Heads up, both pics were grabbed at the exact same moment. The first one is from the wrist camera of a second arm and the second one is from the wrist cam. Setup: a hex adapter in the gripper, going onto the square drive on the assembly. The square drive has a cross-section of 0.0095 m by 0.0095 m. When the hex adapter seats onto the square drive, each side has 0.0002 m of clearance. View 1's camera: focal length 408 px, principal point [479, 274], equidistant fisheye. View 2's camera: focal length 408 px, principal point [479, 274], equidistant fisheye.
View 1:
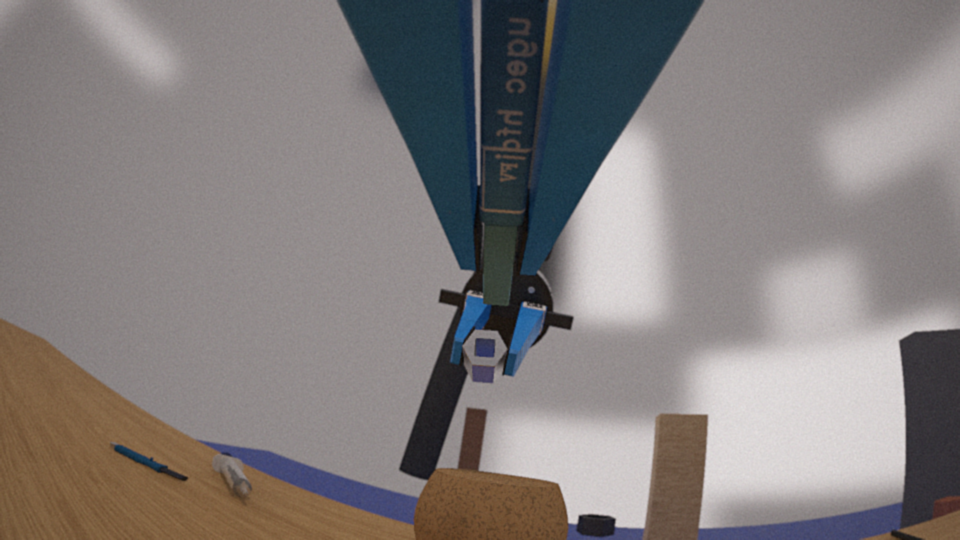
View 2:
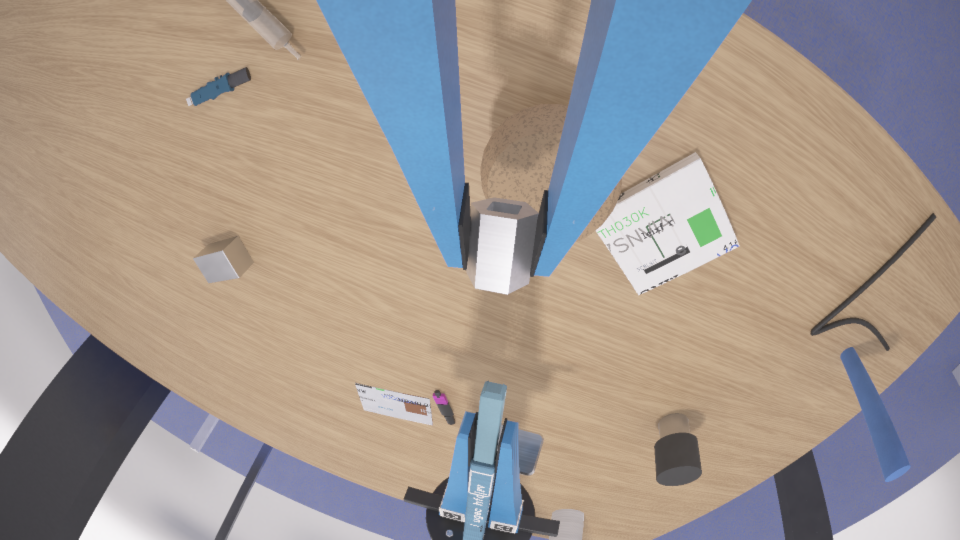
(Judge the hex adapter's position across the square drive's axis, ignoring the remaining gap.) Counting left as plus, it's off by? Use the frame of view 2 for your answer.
3.6 mm

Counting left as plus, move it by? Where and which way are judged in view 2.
-3.6 mm

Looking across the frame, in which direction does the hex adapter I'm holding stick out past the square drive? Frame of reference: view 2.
To the left.
